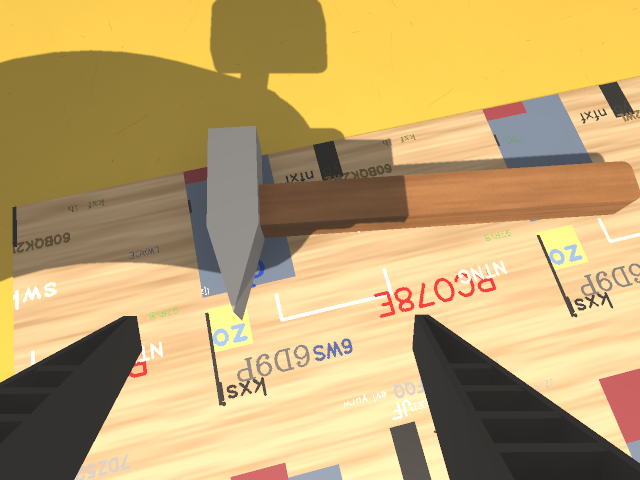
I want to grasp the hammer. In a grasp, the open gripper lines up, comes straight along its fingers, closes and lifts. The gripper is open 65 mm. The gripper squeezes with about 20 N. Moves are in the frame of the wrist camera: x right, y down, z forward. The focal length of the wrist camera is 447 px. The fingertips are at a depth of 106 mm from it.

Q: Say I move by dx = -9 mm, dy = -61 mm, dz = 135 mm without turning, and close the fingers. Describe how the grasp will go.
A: A finger hits the hammer on the way in.
